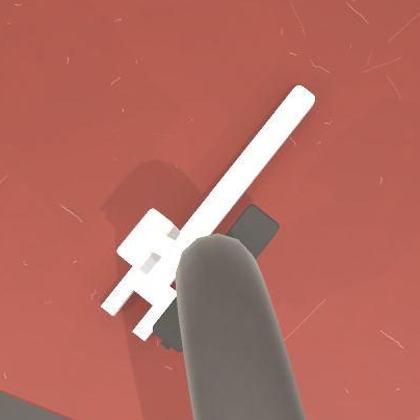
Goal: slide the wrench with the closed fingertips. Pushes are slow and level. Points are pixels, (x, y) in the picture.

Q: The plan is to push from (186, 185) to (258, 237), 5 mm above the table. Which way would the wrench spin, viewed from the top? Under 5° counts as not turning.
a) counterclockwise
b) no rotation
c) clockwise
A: c
